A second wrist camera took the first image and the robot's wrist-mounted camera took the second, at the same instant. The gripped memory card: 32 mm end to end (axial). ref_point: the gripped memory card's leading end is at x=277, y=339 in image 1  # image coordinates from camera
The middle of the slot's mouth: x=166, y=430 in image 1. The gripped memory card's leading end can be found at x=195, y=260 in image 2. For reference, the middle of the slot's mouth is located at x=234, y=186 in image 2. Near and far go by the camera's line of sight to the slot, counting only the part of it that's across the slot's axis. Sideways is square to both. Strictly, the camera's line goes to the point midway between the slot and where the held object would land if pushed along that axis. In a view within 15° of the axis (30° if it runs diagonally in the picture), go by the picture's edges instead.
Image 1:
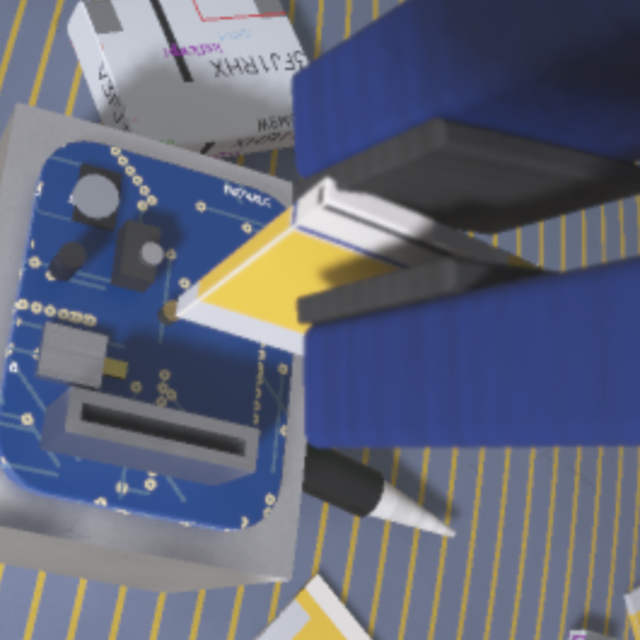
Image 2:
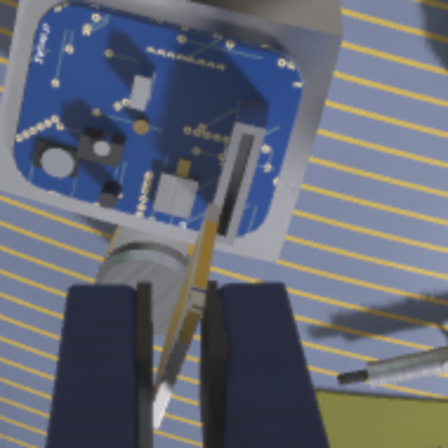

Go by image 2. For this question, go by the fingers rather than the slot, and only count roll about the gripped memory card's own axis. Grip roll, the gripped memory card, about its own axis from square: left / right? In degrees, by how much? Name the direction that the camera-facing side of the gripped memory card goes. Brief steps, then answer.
Across its leading end, its midline runs from x=189, y=258 to x=201, y=262
Square in the fingers, that would run from x=189, y=260 to x=201, y=260
So it's rolled about 14° right
=> 14° right
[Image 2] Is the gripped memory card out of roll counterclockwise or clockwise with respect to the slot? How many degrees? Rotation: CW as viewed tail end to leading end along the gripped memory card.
3° clockwise
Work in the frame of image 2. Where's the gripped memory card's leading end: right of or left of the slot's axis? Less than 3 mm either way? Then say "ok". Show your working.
Leading end at x=195, y=260, slot at x=234, y=186
Gap along the axis ≈ 31.8 mm
Pushed straight in, it lands at x=215, y=181
Its miss has a component of 19.1 px left
Scale that way ≈ 4.95 px/mm
Offset = 19.1 / 4.95 = 3.9 mm
=> left
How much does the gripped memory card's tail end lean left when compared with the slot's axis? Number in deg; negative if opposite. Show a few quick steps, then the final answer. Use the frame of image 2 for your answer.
Leading end at x=195, y=260
30 mm back along its center line: x=173, y=364
If it were straight, that would be at x=168, y=361
The difference has a component of 5.4 px right
At about 6.96 px/mm, that's 5.4 / 6.96 = 0.8 mm
Its tail end leans asin(0.8 / 30) = 2° that way, so its leading end points left
=> -2
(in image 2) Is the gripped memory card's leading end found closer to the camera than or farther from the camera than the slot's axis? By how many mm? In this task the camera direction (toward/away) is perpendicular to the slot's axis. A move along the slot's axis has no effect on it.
0.3 mm closer
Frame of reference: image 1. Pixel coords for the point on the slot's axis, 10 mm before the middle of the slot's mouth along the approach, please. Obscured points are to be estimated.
x=194, y=415
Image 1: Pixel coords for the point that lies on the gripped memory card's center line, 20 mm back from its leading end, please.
x=375, y=283
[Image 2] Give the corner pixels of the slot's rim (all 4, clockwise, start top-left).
x=242, y=132, x=254, y=135, x=226, y=236, x=214, y=234
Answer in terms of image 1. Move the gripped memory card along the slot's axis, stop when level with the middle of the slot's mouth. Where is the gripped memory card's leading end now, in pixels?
x=170, y=403
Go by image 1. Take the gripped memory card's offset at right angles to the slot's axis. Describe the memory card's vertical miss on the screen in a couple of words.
Too far up
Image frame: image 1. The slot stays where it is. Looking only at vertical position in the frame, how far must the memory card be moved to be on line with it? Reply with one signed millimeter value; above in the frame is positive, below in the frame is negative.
-2.9 mm
